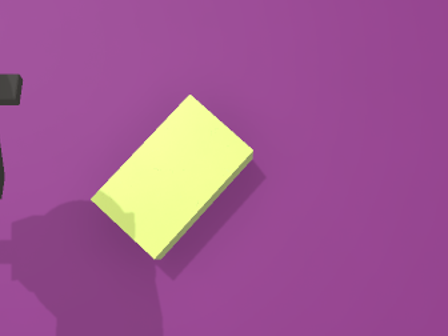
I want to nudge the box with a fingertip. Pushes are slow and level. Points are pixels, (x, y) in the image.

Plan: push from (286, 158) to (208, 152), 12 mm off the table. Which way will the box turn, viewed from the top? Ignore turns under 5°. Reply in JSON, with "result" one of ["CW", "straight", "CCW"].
{"result": "CCW"}
